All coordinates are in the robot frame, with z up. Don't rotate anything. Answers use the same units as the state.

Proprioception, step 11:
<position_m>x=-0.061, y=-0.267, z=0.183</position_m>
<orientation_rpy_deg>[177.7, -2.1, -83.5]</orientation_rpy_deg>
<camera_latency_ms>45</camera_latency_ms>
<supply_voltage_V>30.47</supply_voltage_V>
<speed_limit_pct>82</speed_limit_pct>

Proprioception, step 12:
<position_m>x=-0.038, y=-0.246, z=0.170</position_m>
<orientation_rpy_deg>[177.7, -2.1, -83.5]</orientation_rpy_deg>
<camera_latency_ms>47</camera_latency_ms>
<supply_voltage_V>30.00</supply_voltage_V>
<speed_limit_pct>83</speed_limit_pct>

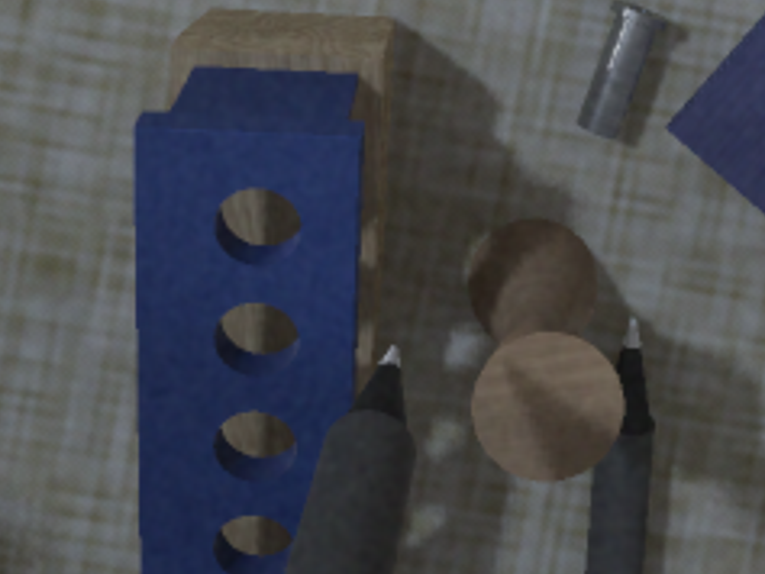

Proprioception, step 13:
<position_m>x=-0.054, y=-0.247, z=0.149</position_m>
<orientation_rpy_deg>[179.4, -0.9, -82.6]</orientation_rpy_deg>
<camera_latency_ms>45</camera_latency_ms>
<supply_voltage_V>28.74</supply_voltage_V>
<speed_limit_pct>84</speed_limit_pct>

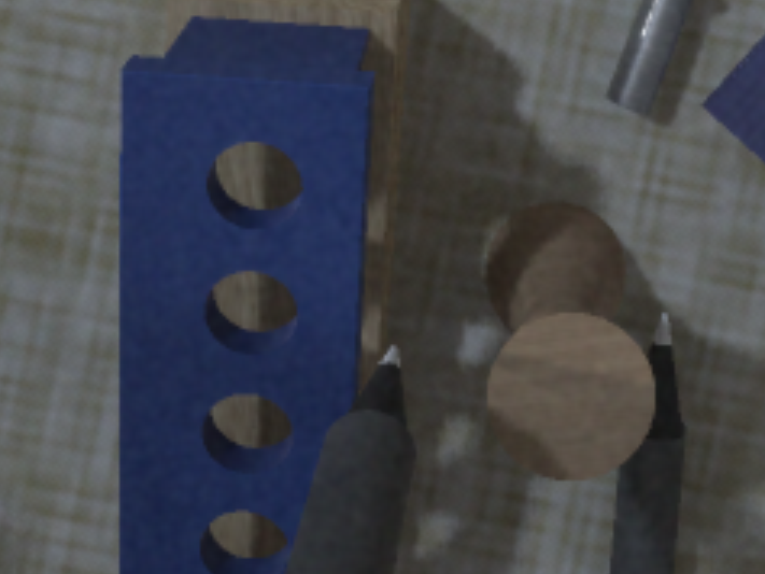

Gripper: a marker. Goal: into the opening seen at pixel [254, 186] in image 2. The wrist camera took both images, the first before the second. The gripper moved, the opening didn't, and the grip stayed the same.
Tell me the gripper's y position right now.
-0.247 m

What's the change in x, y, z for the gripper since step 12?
x=-0.016, y=-0.001, z=-0.021
